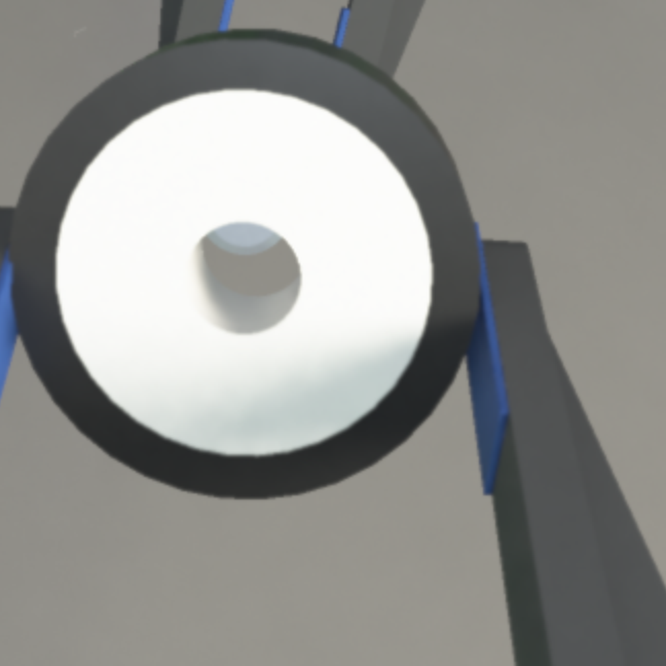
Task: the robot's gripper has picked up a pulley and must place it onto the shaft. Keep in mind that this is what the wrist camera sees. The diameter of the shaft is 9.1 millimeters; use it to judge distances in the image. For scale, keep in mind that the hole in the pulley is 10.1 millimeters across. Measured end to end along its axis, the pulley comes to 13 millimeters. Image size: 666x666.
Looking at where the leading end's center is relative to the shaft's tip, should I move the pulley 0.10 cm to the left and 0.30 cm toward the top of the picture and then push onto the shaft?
Not yet. Tilt the pulley's rear end 4° to the right and 5° toward the top of the picture, pivoting on its leading end. Then make that move, and guide it straight on.
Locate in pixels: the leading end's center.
[255, 244]
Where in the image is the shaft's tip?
[244, 209]
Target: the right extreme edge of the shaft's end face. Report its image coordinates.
[282, 209]
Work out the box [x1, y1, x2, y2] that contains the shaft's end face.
[207, 172, 282, 246]
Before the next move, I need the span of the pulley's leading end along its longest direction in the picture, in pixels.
429 px
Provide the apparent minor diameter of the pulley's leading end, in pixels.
415 px
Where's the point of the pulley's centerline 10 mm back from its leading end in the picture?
[246, 269]
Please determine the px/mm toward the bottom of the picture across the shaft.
10.4
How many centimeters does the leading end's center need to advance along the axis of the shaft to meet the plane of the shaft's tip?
Hard to tell from nearly end-on: roughly 0.00 to 1.20 cm. A side view would help.
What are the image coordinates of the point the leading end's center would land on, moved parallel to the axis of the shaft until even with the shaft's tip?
[255, 240]
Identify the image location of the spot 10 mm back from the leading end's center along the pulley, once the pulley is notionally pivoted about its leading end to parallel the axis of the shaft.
[255, 260]
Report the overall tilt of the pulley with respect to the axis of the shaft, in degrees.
6°
